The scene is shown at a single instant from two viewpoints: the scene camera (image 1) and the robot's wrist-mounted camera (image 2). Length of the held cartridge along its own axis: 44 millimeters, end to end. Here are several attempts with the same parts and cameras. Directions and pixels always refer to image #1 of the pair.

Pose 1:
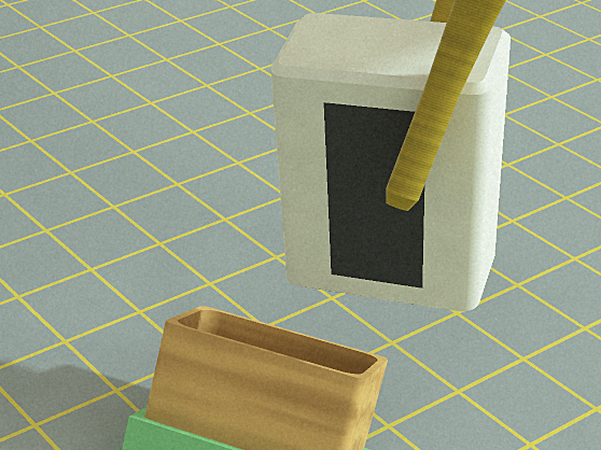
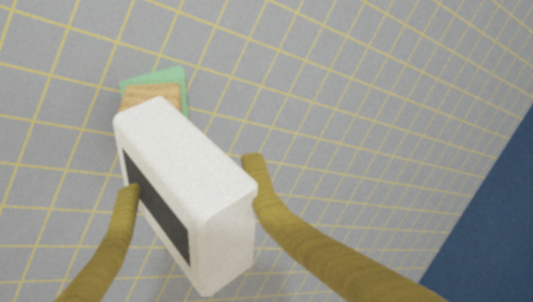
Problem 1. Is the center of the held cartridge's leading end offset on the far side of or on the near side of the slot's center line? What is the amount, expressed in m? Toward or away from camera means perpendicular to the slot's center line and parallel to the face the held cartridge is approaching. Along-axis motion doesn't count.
Near side, 0.0029 m
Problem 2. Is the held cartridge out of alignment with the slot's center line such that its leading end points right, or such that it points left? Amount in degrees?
Right, 12.2°
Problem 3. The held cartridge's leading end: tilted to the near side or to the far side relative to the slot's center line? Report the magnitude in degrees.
Far side, 32.9°
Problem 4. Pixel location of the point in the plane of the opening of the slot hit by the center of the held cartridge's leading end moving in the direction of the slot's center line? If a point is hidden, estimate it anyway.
[364, 364]

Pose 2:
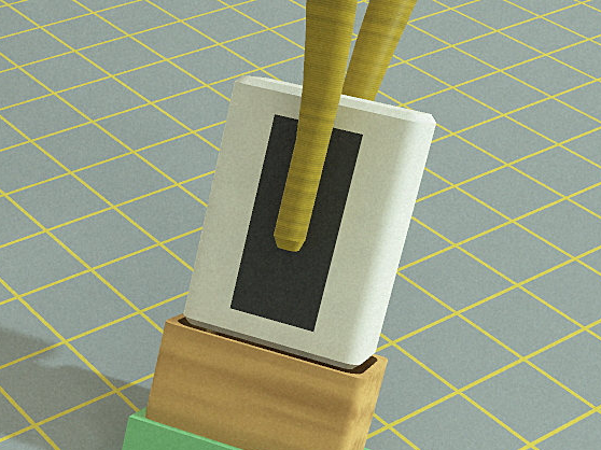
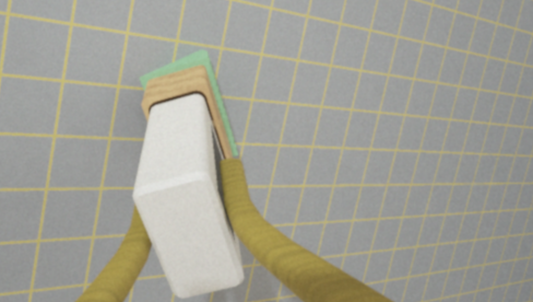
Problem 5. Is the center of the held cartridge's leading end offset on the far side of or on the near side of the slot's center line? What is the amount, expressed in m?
0.0000 m
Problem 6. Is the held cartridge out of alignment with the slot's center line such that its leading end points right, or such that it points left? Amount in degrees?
0.0°
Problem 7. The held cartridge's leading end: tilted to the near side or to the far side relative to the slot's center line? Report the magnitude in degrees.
0.0°
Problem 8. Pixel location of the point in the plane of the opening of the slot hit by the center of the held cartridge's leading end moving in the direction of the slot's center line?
[278, 340]
